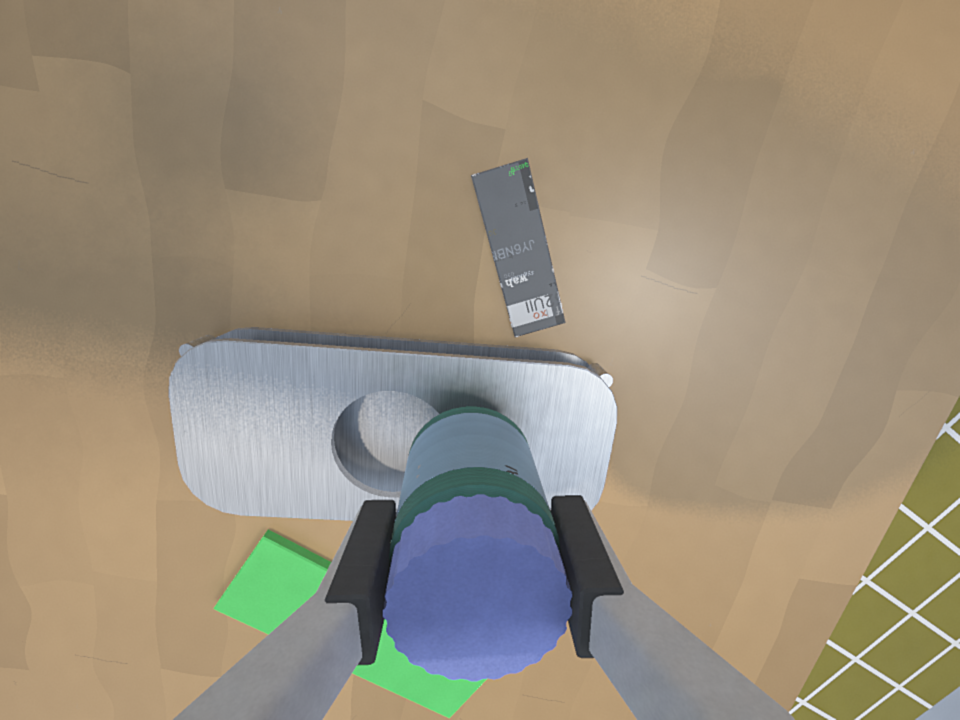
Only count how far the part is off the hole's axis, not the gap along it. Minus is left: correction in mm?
-26 mm
